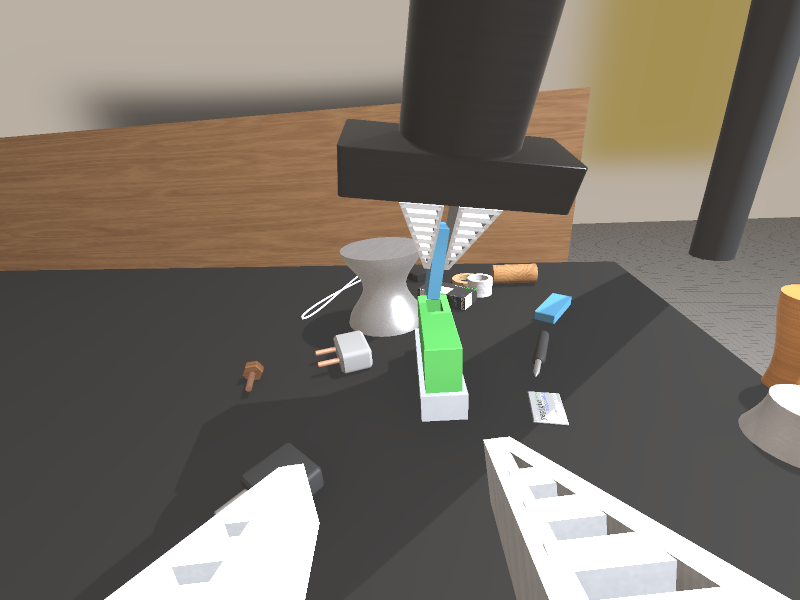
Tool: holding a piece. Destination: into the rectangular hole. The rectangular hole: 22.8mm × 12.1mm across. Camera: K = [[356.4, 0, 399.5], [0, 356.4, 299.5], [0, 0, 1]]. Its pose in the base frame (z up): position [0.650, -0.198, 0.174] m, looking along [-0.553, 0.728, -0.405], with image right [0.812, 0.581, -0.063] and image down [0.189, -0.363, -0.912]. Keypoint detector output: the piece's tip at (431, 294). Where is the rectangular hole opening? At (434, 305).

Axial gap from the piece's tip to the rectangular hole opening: 9 mm

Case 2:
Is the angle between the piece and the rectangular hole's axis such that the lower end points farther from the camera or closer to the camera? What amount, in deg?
0°

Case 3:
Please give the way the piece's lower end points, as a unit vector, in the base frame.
[-0.13, -0.07, -0.99]
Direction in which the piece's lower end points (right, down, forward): [-0.09, 0.90, 0.42]

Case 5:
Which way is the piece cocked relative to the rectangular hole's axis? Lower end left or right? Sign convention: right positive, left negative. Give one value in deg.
-9

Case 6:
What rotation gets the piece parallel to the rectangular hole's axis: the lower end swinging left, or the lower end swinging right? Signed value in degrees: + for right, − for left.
+9
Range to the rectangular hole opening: 28.3 cm
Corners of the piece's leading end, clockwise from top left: (425, 289), (435, 290), (438, 300), (427, 299)

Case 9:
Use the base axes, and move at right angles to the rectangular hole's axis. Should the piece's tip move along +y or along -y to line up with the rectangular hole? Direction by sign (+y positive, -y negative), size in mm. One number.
+1

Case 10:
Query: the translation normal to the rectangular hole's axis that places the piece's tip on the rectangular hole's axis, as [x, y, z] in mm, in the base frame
[1.6, 1.1, 0.0]
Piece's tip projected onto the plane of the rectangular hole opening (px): (431, 305)

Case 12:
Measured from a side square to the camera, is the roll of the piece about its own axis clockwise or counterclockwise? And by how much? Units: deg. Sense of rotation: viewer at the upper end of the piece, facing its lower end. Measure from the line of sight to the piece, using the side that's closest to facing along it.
10° counterclockwise
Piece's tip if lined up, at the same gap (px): (434, 294)

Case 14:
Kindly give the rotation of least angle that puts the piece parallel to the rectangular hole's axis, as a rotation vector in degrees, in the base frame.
[4, -7, 0]

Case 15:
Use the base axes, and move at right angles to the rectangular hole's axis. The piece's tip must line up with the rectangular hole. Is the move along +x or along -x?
+x
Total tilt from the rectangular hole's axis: 9°
